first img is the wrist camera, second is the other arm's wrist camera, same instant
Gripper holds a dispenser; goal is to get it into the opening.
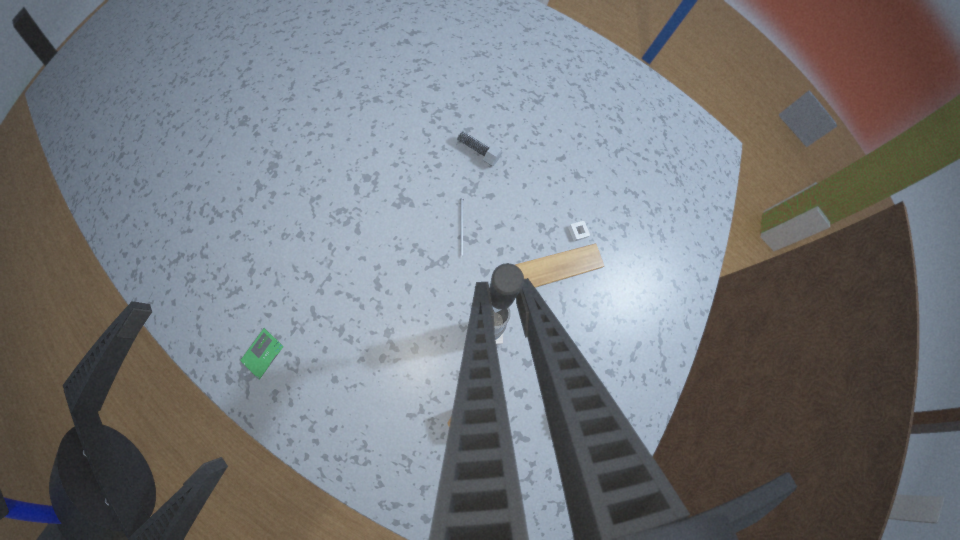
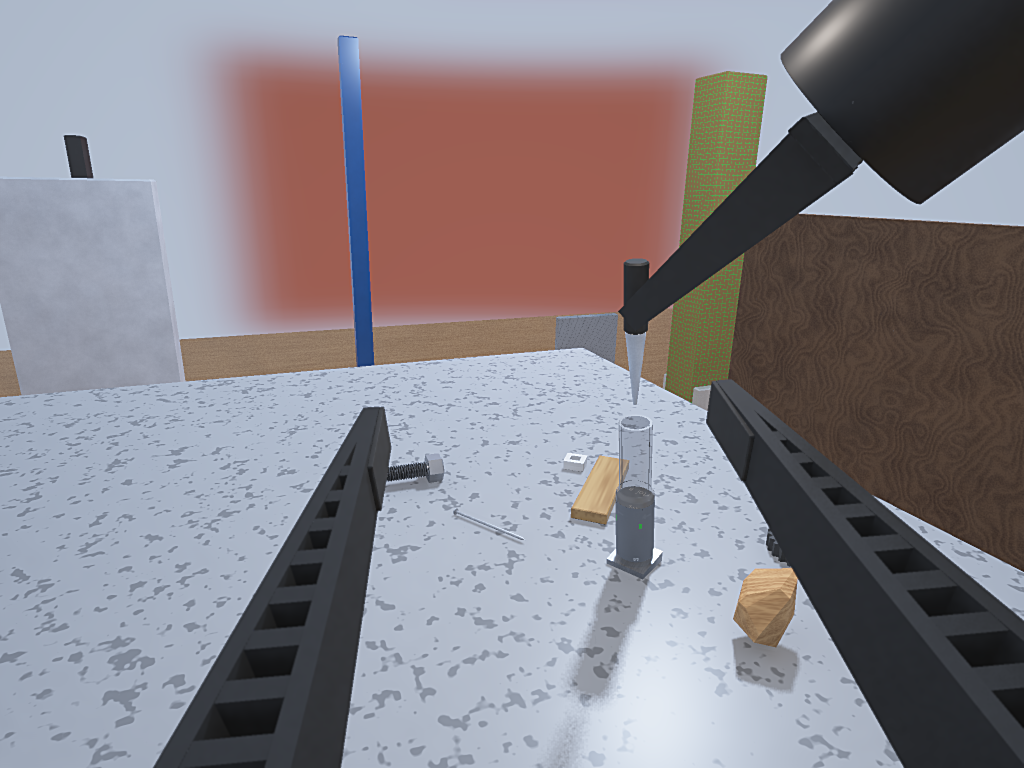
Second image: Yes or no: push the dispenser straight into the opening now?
Yes. It's lined up and straight, so push it straight in.
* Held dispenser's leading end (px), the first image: [495, 310]
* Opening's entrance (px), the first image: [495, 313]
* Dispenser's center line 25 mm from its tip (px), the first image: [498, 303]
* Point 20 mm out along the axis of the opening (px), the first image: [498, 308]
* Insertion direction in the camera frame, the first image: [-0.01, 0.26, 0.96]
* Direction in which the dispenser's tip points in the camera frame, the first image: [-0.01, 0.26, 0.97]
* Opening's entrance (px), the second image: [635, 422]
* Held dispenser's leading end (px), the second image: [635, 404]
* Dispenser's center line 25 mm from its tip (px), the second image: [635, 361]
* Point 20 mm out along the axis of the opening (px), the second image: [635, 389]
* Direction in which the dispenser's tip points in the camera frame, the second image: [0.08, 0.91, 0.41]
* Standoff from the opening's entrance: 11.5 mm
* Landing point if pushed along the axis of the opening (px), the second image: [634, 423]
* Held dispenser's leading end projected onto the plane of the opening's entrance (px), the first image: [494, 313]
